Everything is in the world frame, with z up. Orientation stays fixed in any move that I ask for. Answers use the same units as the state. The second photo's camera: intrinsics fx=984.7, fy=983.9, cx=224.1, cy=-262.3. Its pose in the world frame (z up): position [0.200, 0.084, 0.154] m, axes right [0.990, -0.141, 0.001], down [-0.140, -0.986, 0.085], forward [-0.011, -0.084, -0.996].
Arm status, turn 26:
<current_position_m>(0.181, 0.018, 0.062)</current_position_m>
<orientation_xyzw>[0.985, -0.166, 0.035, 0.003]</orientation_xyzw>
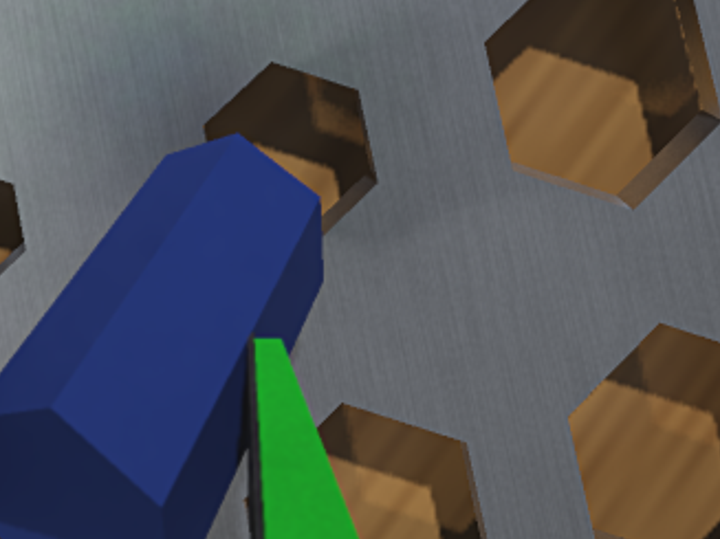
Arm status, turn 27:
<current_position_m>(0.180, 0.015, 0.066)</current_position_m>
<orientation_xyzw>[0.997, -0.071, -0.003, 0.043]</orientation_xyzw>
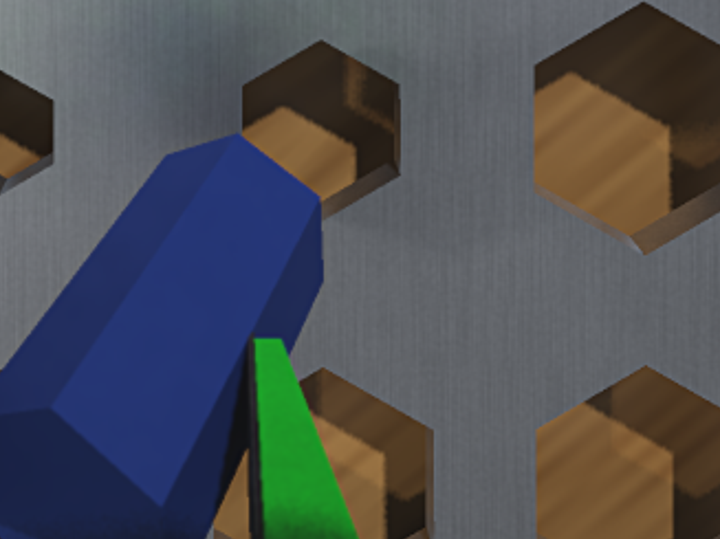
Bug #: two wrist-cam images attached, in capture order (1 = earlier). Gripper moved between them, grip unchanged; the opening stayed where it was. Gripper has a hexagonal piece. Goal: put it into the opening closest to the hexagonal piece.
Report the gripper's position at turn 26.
(0.181, 0.018, 0.062)
